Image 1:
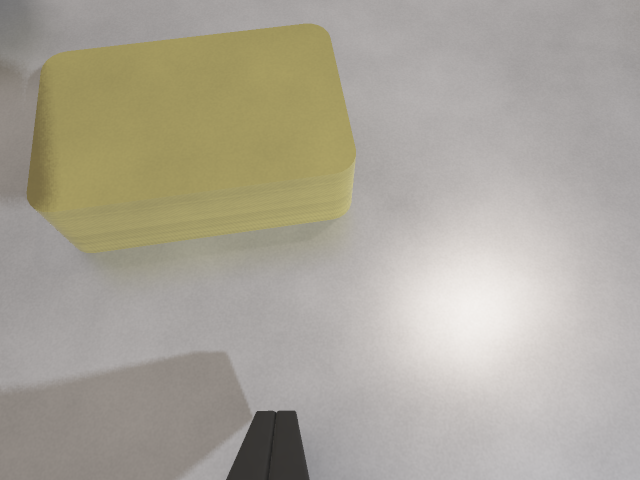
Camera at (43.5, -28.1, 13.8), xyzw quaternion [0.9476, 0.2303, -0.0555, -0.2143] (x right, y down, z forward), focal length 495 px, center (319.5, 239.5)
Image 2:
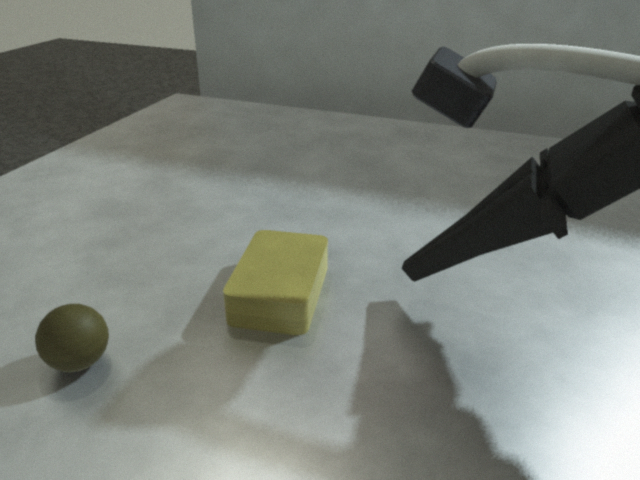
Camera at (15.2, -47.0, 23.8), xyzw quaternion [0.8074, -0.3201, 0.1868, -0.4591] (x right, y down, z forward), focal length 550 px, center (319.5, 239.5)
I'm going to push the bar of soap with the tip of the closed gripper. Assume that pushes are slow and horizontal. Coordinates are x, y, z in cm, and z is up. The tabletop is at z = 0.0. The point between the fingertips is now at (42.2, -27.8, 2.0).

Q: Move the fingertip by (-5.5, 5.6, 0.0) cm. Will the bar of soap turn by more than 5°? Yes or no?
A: No

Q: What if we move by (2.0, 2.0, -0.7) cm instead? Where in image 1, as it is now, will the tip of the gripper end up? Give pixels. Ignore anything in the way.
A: (393, 397)

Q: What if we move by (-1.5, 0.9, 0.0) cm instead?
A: (240, 366)

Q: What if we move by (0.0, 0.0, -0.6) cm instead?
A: (280, 435)
